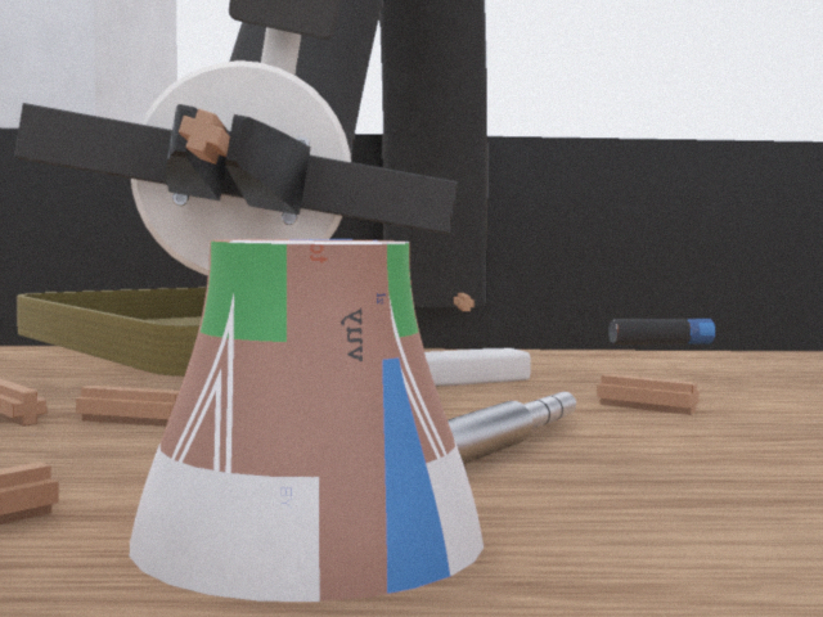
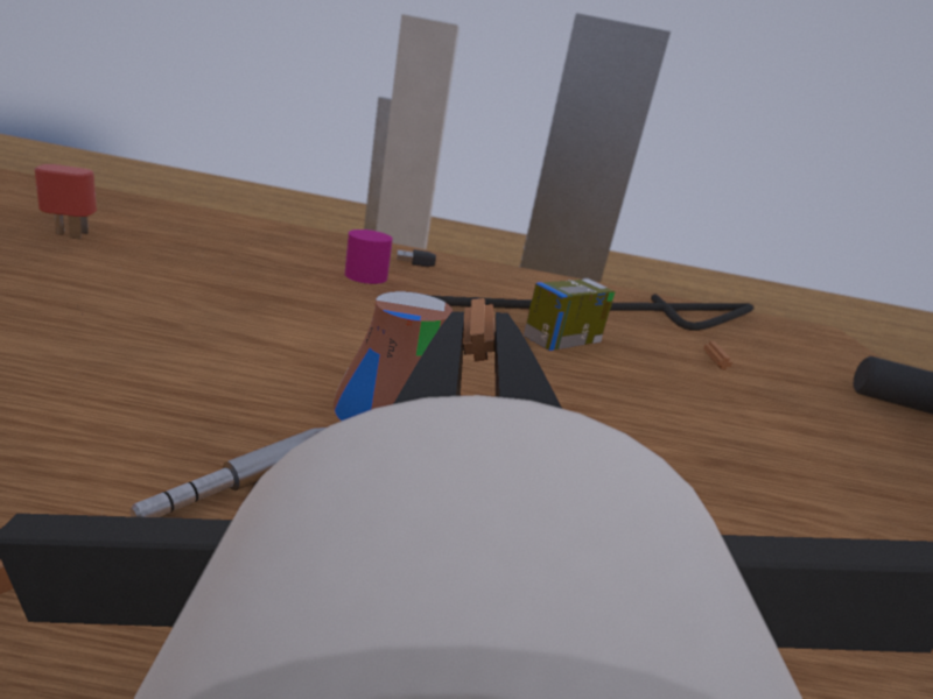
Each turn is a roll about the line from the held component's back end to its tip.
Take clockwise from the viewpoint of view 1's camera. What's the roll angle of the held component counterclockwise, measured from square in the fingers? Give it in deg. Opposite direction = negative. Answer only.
-8.8
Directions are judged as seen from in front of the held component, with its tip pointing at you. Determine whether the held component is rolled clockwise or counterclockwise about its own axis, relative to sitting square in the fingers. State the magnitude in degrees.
8.8° clockwise
